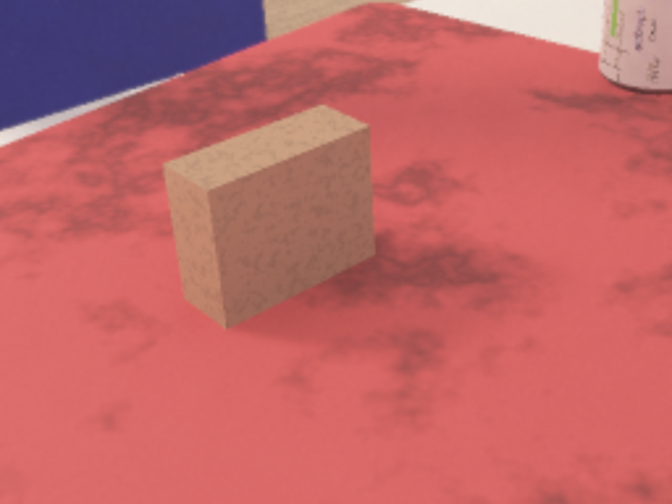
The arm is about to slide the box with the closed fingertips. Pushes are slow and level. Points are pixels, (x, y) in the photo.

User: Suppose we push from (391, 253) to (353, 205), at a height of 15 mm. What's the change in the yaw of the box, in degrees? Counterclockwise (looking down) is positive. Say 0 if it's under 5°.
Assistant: 29
